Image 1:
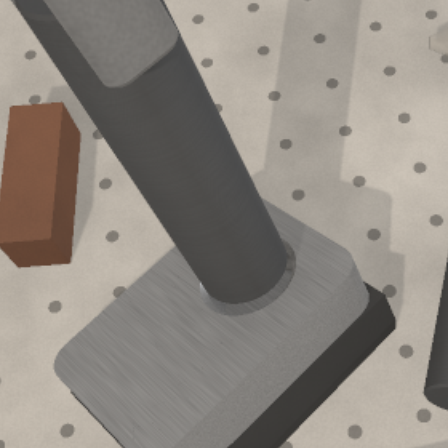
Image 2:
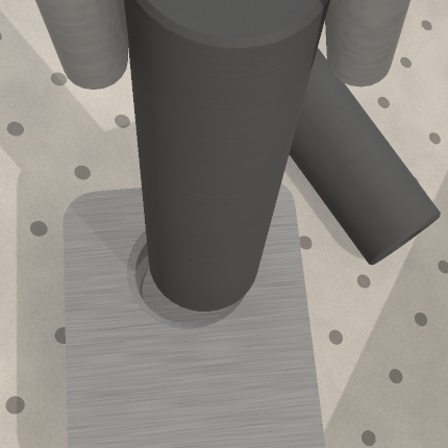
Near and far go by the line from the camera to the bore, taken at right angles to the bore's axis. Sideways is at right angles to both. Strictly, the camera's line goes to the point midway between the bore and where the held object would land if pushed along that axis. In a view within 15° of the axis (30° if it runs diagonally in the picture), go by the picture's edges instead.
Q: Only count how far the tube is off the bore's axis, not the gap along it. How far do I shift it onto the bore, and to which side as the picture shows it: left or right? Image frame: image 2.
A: 4.3 mm to the left
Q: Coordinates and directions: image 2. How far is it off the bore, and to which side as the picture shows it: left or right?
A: 4.3 mm to the right
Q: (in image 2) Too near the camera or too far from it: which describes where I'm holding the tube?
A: Too near the camera.
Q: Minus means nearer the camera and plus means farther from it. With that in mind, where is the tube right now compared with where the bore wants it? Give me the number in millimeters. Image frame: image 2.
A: -1.3 mm
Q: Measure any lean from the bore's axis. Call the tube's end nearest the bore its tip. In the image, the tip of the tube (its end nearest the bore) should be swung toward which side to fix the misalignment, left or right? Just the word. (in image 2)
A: right
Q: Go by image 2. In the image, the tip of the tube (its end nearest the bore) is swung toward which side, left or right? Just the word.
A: left
